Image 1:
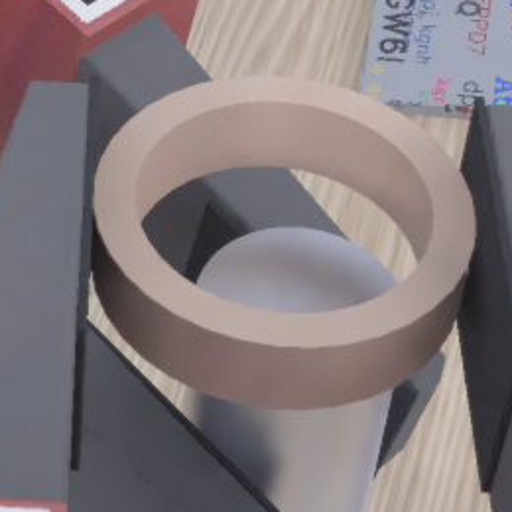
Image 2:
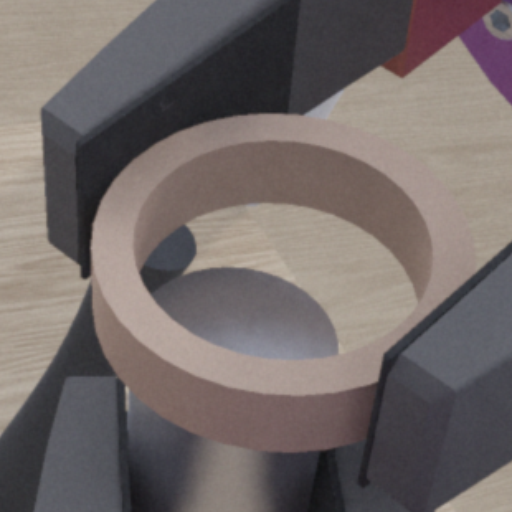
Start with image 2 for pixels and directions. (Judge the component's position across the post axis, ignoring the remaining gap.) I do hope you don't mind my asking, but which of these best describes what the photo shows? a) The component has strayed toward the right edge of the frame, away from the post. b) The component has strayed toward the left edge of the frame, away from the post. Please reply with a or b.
a
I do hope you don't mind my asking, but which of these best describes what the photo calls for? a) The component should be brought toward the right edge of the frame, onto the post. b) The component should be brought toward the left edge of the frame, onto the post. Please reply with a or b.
b
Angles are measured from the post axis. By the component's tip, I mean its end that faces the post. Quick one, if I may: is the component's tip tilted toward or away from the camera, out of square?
Away
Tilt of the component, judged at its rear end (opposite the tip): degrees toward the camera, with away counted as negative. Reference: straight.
2°
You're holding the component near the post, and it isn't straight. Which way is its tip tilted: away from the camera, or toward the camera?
away
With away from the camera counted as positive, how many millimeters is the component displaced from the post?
-0.7 mm
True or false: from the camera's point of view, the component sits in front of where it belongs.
True
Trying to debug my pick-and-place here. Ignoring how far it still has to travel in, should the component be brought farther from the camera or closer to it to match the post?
Farther
